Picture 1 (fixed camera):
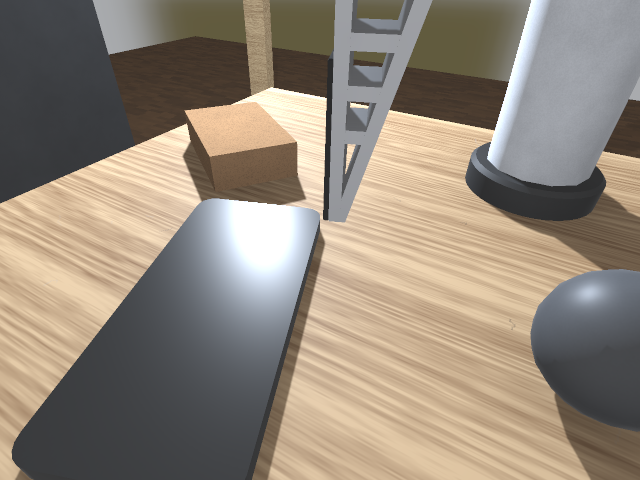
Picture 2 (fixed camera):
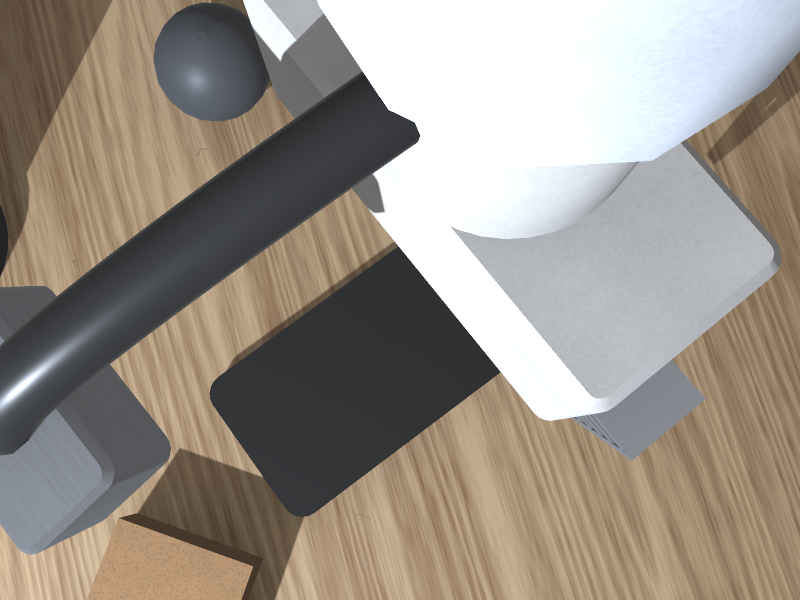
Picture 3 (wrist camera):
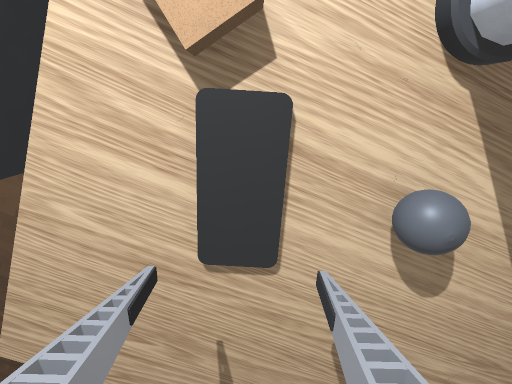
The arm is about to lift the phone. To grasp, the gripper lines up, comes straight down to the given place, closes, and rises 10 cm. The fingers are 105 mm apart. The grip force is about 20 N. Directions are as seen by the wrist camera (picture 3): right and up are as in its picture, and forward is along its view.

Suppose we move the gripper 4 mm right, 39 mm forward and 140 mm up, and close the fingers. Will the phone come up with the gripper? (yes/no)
no

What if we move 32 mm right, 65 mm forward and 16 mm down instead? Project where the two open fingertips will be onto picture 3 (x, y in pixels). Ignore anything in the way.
(220, 268) and (335, 271)

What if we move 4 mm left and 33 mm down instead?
(151, 323) and (310, 328)

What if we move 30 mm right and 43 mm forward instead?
(213, 256) and (340, 260)

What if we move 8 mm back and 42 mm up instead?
(152, 210) and (319, 215)
